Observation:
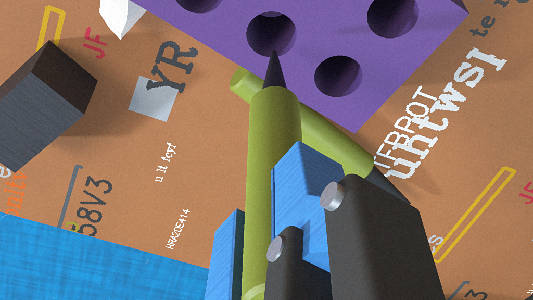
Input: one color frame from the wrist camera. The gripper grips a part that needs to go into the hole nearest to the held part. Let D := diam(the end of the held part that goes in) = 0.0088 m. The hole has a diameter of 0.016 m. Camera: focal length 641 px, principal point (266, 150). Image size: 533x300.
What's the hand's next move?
It's lined up and straight, so guide it straight in.
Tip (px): (274, 52)
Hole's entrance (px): (271, 34)
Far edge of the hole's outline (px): (271, 57)
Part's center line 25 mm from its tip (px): (274, 97)
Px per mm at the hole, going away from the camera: 2.9
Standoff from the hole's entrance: 9.6 mm
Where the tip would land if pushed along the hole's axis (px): (274, 37)
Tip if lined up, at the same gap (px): (271, 49)
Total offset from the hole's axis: 1.2 mm
